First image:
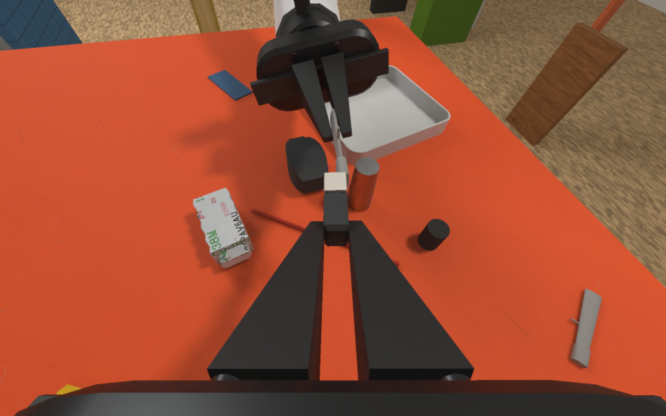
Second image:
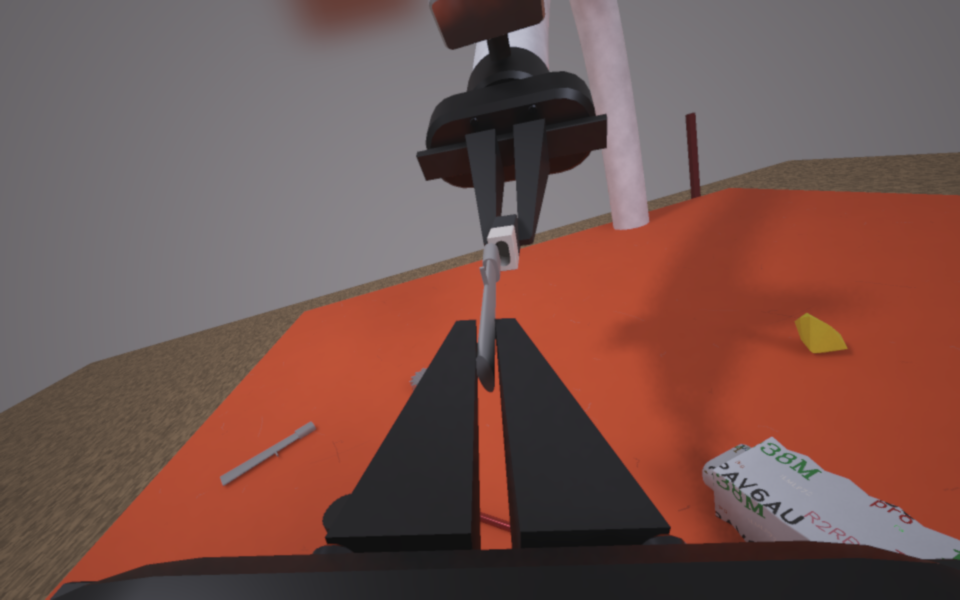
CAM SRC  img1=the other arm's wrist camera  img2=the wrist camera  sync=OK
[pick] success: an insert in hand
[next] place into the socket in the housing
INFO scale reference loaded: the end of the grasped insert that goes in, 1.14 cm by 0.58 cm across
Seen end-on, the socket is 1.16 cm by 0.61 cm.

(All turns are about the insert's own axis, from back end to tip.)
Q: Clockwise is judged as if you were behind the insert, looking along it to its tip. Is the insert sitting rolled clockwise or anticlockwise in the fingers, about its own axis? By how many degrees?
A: Anticlockwise, 11°
